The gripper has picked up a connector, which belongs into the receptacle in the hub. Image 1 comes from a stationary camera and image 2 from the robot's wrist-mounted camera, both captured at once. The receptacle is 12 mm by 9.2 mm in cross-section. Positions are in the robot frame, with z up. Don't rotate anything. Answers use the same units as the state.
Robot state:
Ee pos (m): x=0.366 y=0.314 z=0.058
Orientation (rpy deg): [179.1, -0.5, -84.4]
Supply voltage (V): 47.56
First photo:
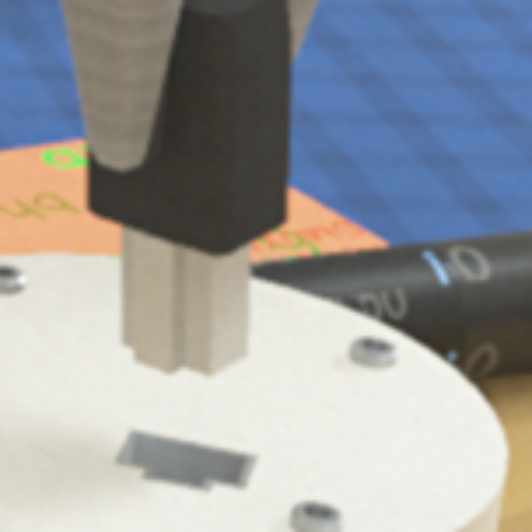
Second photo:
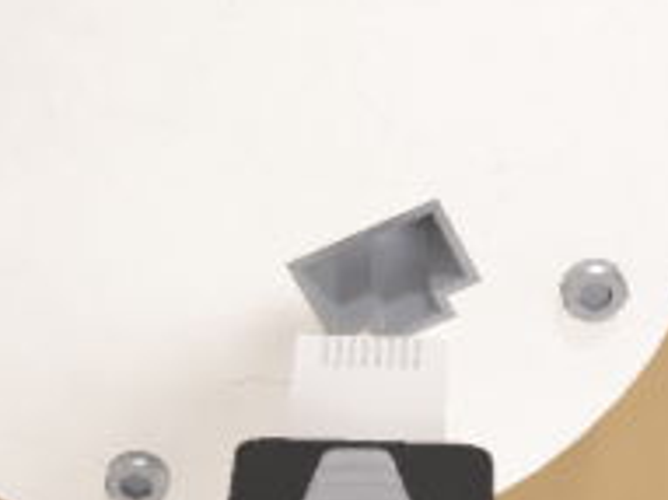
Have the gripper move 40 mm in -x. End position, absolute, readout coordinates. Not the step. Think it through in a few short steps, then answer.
Now at x=0.366 y=0.314 z=0.058
Move by x=-0.040 y=0.000 z=0.000
x: 0.366 - 0.040 = 0.326
y: 0.314 + 0.000 = 0.314
z: 0.058 + 0.000 = 0.058
Answer: x=0.326 y=0.314 z=0.058

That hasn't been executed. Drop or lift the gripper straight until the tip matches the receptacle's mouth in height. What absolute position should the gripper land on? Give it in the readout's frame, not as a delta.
x=0.366 y=0.314 z=0.046
